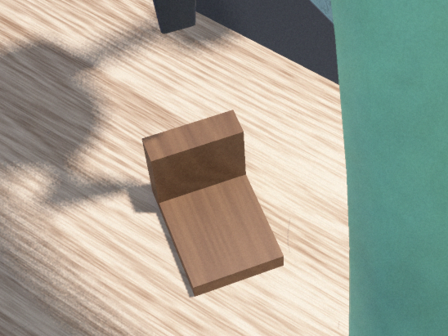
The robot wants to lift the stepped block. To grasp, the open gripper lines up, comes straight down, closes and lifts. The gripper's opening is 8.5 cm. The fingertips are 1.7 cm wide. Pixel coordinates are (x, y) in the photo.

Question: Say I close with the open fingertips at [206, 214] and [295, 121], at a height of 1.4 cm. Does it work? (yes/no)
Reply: no
